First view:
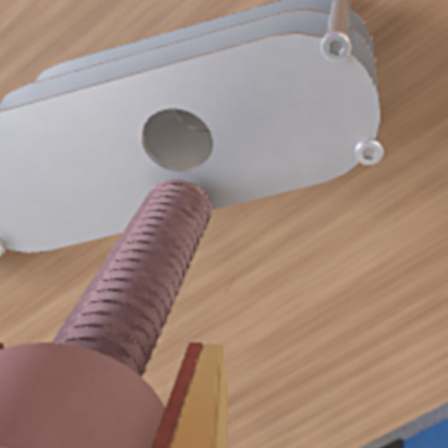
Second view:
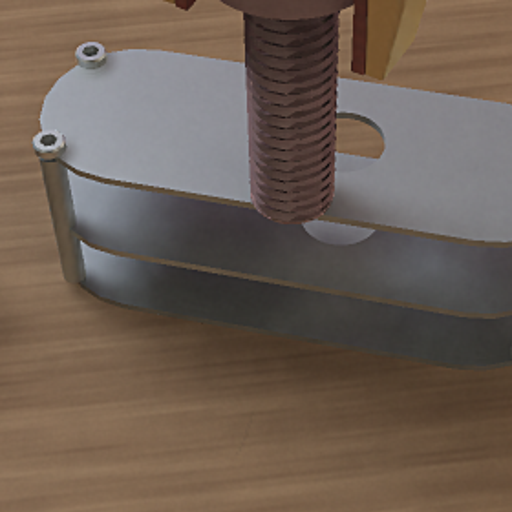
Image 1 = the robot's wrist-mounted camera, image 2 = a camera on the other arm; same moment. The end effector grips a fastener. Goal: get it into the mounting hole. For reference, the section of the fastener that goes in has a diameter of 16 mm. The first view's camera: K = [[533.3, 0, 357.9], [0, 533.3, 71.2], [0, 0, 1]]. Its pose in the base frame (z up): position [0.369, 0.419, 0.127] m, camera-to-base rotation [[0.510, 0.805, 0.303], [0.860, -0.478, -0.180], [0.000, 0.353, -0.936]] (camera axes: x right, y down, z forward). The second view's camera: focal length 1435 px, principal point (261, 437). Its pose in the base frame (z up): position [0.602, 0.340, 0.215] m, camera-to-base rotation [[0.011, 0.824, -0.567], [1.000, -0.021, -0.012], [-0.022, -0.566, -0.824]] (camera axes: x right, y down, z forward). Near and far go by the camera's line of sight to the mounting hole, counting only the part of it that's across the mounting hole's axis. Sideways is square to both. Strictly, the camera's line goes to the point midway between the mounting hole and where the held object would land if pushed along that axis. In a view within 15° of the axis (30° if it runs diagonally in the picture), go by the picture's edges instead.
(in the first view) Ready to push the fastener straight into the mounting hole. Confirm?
No. Shift the fastener 8.1 mm left and 15.5 mm toward the camera. Then push it straight in.
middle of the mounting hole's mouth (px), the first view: (177, 141)
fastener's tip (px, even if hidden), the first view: (179, 205)
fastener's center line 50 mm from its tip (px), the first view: (77, 398)
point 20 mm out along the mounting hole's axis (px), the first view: (144, 190)
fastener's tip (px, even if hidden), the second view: (292, 195)
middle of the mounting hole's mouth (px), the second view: (342, 141)
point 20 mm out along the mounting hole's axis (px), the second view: (345, 61)
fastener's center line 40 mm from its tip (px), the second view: (291, 25)
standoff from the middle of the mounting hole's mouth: 0.2 mm
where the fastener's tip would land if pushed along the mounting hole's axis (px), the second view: (292, 196)
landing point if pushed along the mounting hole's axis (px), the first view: (180, 205)
